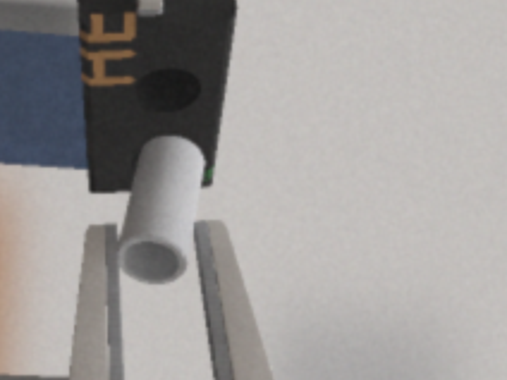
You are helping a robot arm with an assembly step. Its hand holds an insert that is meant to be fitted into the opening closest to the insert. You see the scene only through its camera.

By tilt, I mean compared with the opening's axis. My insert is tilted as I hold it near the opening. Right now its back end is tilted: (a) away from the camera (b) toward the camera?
b

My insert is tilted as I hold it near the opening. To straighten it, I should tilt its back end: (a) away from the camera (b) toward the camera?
a

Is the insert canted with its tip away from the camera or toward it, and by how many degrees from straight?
Tip away from the camera, 16°

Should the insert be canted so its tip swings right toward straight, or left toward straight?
Left

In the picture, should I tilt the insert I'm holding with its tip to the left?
Yes

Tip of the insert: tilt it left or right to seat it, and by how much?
Left by 12°

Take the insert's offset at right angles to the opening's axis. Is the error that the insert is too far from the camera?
Yes

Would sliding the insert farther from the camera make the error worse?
Yes

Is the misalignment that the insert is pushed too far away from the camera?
Yes
